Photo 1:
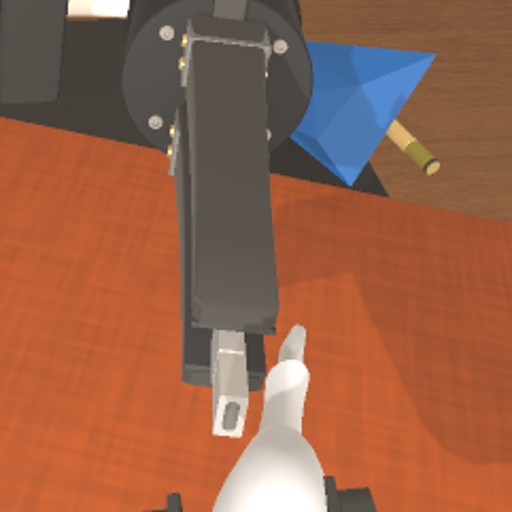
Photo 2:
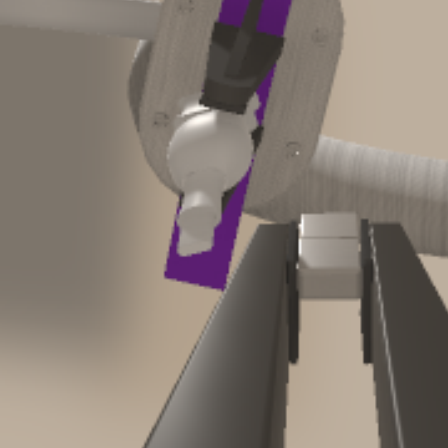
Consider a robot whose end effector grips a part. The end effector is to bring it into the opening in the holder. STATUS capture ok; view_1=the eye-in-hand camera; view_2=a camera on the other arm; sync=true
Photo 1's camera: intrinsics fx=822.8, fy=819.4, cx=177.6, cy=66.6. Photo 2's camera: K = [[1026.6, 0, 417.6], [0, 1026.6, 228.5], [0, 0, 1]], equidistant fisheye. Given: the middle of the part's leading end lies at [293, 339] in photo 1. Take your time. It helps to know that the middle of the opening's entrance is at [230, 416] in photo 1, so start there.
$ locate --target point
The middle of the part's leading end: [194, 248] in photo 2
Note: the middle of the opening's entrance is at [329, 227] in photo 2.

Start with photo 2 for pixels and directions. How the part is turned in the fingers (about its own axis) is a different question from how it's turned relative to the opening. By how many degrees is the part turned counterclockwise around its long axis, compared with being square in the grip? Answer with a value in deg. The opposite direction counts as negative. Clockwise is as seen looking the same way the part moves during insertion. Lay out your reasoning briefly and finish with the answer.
Across its leading end, its midline runs from [177, 252] to [211, 244]
Square in the fingers, that would run from [176, 245] to [212, 252]
So it's rolled about 30° clockwise
So: -30
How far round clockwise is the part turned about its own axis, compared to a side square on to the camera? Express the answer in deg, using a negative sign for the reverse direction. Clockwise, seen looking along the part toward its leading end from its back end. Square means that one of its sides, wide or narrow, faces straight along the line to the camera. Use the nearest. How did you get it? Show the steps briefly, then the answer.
Across its leading end, its midline runs from [177, 252] to [211, 244]
Square to the camera, that would run from [176, 245] to [212, 251]
So it's rolled about 27° clockwise
So: 27
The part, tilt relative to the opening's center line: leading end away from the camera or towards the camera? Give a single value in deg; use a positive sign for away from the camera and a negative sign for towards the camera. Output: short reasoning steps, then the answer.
Leading end at [194, 248]
50 mm back along its center line: [215, 121]
If it were straight, that would be at [220, 163]
The difference has a component of 41.7 px towards the camera
At about 4.23 px/mm, that's 41.7 / 4.23 = 9.9 mm
Its back end leans asin(9.9 / 50) = 11° that way, so its leading end points away from the camera
So: 11
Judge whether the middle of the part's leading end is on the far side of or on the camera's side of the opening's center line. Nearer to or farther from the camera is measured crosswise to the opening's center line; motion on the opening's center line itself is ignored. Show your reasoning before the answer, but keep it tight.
Photo 2: leading end at [194, 248], opening at [329, 227]
Photo 1: leading end at [293, 339], opening at [230, 416]
Let g be the gap along the axis, d the offset away from photo 2's camera, and s the offset to the right in photo 2
s ≈ -23.1 mm
In photo 2 it looks -3.6 mm out along the axis: 0.37 g - 0.92 d - 0.16 s = -3.6
In photo 1 it looks -11.4 mm out along the axis: 0.72 g + 0.69 s = -11.4
Solving: g = 6.3 mm, d = 10.5 mm
So: Far side
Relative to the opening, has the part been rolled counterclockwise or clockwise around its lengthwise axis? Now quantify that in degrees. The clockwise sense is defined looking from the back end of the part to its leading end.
15 deg clockwise
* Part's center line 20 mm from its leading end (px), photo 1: [279, 431]
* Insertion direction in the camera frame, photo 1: [0.02, -0.40, 0.92]
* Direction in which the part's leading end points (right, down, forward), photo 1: [0.22, -0.35, 0.91]
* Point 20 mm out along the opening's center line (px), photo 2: [329, 189]
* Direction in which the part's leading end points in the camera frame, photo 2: [0.09, 0.55, -0.83]
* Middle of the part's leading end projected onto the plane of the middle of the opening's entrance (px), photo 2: [190, 262]
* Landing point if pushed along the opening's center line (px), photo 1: [289, 313]
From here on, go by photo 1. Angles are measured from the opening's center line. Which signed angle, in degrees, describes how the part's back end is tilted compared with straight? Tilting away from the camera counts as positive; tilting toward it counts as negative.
-4°
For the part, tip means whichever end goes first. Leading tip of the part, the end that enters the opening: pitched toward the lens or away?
Away
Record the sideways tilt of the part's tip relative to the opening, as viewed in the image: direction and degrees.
Right, 11°
